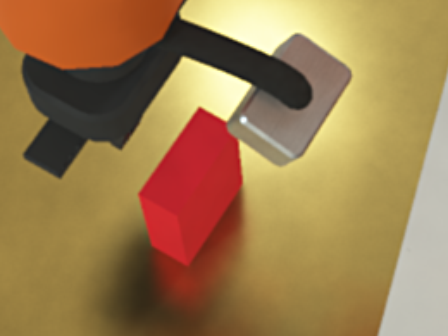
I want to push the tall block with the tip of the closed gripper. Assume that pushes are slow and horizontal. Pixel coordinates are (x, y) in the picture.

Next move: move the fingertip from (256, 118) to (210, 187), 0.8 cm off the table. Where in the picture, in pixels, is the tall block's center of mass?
(193, 188)

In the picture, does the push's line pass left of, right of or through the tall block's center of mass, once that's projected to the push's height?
Through it

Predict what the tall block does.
It slides along with almost no turn.
